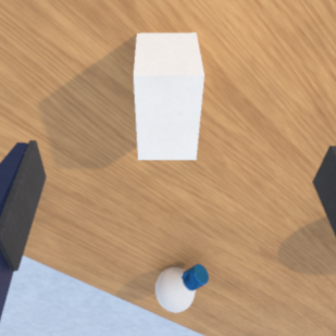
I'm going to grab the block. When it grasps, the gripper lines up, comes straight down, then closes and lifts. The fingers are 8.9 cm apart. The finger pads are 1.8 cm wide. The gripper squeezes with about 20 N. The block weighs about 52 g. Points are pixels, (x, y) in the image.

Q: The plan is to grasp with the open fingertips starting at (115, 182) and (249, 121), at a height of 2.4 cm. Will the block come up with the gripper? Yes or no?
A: No
